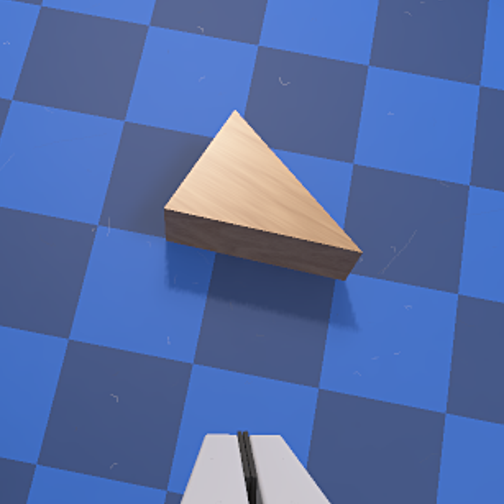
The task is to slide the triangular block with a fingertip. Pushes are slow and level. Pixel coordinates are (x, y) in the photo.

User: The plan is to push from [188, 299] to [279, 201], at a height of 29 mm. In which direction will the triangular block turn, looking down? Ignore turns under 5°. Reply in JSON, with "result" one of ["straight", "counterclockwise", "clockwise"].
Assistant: {"result": "counterclockwise"}
